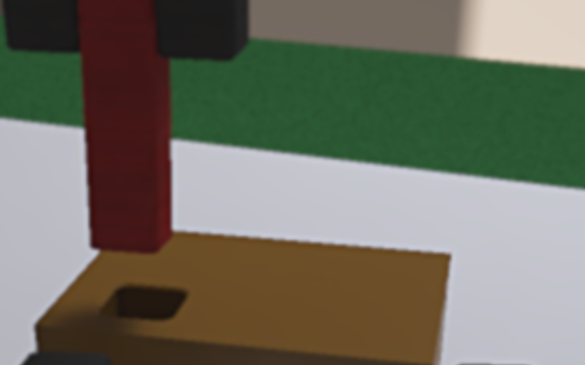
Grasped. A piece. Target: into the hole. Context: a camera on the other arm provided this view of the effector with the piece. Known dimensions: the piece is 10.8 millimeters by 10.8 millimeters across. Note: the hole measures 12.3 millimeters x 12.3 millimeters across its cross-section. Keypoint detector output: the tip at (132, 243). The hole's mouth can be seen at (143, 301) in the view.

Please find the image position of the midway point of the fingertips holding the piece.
(129, 47)
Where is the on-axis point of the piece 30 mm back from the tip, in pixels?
(125, 37)
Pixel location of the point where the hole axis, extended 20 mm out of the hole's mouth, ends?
(136, 180)
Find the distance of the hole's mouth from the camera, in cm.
17.8 cm
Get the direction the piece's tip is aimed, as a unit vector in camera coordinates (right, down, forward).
[-0.02, 0.90, 0.43]
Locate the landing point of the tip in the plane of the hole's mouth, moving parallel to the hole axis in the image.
(136, 309)
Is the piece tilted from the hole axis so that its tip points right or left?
left
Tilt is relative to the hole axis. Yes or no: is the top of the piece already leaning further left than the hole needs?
no
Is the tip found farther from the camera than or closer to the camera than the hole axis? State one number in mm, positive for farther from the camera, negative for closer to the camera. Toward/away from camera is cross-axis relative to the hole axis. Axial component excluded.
-3.0
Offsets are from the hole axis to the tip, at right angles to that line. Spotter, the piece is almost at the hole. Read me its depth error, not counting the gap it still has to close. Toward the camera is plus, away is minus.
+3.0 mm
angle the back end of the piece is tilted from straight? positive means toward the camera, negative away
-5.0°
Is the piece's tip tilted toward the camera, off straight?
Yes.
